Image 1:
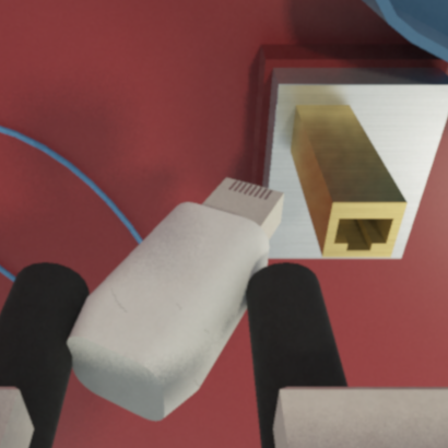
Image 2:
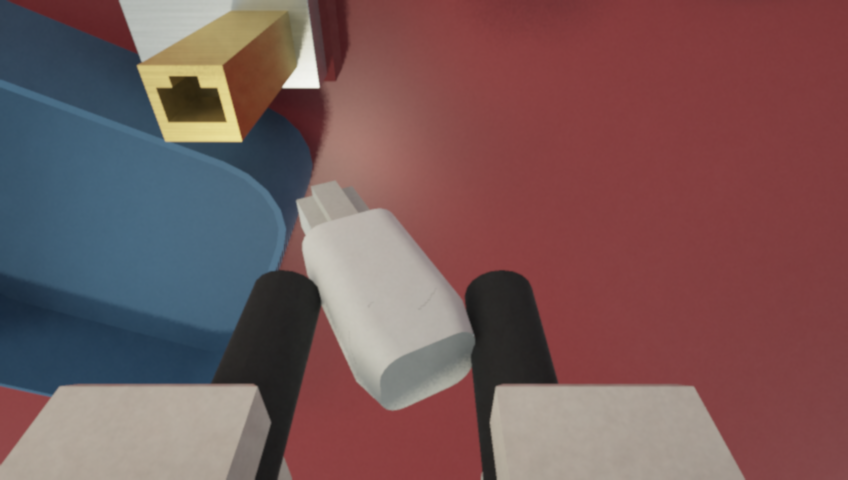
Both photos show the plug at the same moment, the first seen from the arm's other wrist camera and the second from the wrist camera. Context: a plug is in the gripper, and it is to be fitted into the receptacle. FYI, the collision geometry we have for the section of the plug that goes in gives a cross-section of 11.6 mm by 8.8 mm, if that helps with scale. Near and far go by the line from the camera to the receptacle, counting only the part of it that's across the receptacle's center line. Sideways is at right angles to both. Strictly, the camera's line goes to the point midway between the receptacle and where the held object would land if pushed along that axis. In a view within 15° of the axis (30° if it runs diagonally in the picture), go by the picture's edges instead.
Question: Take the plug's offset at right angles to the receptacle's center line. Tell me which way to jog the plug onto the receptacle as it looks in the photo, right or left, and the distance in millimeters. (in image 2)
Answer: Left, 31.9 millimeters
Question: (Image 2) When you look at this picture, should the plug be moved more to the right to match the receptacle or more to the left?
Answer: left
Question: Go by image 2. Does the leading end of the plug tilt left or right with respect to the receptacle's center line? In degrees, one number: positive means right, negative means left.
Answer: -21.1
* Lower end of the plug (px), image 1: [254, 199]
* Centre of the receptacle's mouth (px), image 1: [363, 231]
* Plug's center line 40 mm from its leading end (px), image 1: [139, 348]
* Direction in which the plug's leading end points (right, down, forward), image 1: [0.46, -0.53, 0.71]
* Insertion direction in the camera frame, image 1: [0.00, -0.60, 0.80]
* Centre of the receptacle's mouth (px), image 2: [192, 105]
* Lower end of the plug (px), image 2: [326, 205]
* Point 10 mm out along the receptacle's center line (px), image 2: [170, 125]
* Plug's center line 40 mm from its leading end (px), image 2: [411, 342]
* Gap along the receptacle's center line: 11.7 mm
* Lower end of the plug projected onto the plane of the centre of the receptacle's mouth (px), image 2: [335, 177]
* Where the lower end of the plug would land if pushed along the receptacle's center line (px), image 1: [249, 167]
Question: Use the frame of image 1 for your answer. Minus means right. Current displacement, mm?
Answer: 19.3 mm
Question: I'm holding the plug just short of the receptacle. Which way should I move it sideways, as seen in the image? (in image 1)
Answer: Right.
